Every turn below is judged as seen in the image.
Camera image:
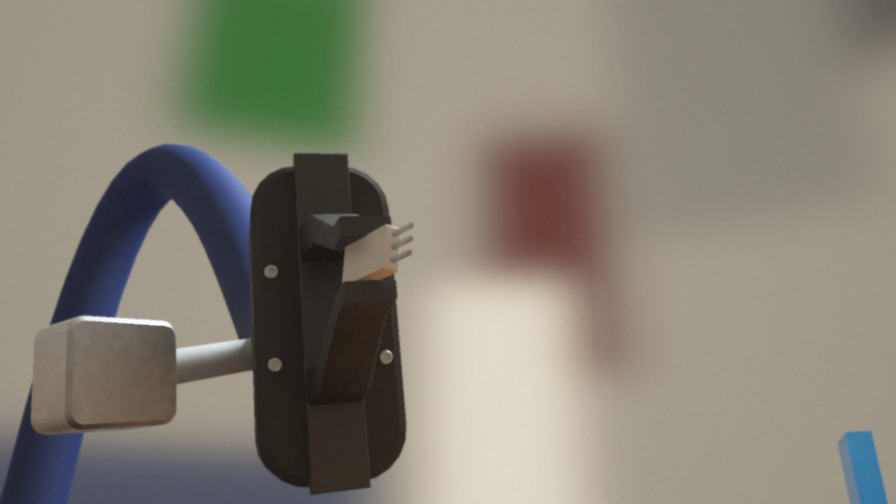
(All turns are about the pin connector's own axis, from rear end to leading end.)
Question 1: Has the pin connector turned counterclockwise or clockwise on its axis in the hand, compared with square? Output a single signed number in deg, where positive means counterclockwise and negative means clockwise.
-10
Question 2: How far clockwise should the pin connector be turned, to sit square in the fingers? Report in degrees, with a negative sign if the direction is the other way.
-10
